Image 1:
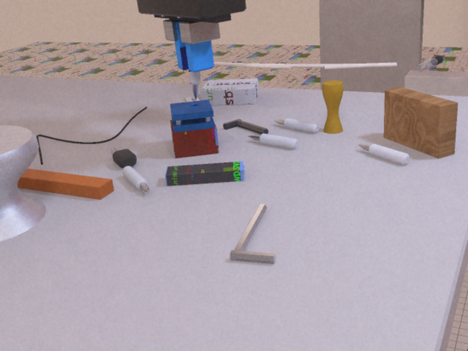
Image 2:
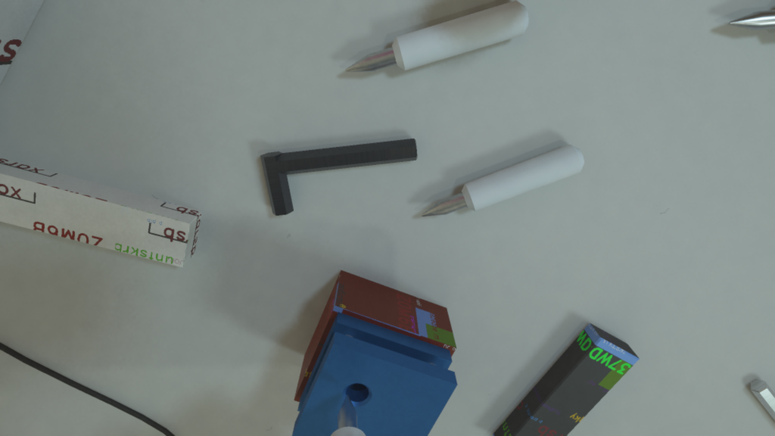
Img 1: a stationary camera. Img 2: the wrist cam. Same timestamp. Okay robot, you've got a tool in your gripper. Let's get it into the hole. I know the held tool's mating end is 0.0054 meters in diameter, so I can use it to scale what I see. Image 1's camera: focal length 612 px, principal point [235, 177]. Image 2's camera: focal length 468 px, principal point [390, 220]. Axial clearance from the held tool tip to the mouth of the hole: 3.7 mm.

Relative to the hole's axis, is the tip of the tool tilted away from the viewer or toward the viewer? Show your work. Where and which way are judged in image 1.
If it were straight, the tool would be seen about 75° from end-on
It's seen about 72° from end-on
Its back end leans 75 - 72 = 3° toward the viewer, so its tip points away from the viewer
So: away
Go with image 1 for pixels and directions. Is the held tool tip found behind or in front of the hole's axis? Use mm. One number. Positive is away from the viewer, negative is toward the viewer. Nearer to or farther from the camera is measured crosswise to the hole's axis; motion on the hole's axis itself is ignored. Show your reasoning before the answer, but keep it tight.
Image 1: tip at [195, 99], hole at [194, 104]
Image 2: tip at [347, 395], hole at [357, 394]
Let g be the gap along the axis, d the offset away from image 1's camera, and s the offset to the right in image 1
s ≈ 1.5 mm
In image 1 it looks 4.6 mm out along the axis: 0.96 g + 0.26 d = 4.6
In image 2 it looks -2.9 mm across the axis (right is positive): -0.93 d + 0.37 s = -2.9
Solving: g = 3.8 mm, d = 3.7 mm
So: 3.7
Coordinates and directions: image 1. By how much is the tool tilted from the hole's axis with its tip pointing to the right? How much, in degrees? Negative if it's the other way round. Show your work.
Tip at [195, 99]
20 mm back along its center line: [195, 79]
If it were straight, that would be at [193, 79]
The difference has a component of 1.4 px to the right
At about 1.04 px/mm, that's 1.4 / 1.04 = 1.3 mm
Its back end leans asin(1.3 / 20) = 4° that way, so its tip points to the left
So: -4
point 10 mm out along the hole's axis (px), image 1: [193, 94]
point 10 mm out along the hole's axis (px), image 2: [355, 419]
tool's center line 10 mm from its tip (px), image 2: [347, 420]
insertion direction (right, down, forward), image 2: [-0.02, -0.37, 0.93]
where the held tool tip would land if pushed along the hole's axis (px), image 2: [348, 387]
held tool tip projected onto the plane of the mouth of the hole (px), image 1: [196, 103]
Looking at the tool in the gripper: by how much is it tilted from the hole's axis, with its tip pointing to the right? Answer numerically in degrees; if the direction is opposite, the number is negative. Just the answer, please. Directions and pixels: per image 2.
-4
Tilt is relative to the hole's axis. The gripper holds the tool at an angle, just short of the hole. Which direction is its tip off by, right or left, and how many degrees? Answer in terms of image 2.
Left, 4 degrees
